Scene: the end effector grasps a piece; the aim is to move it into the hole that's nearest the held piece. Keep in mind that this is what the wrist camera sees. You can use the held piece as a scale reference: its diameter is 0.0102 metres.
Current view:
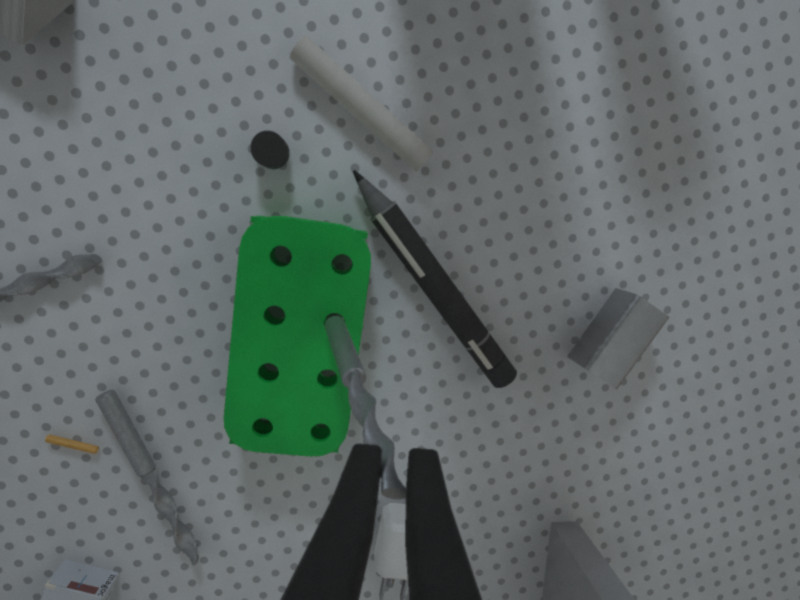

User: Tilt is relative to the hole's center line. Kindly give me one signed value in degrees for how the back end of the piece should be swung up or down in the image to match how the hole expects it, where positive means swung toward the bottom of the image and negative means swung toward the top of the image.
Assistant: -14°
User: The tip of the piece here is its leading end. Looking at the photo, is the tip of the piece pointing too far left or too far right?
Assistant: It's pointing too far left.
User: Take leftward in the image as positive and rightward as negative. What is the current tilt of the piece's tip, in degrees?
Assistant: 10°
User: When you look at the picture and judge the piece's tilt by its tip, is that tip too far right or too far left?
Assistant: The tip is too far left.
